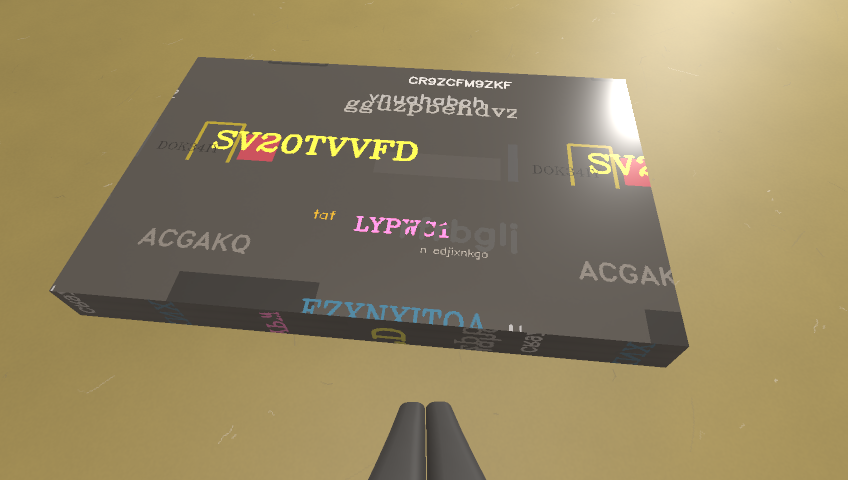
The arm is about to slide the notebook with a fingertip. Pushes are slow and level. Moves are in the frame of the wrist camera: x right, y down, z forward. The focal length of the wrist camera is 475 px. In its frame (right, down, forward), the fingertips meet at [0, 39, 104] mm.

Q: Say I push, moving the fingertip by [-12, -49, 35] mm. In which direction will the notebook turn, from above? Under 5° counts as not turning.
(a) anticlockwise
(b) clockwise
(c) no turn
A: c

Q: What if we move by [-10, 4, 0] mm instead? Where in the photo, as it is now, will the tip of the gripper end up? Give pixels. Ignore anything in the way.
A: [382, 433]

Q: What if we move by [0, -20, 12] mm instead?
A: [425, 314]
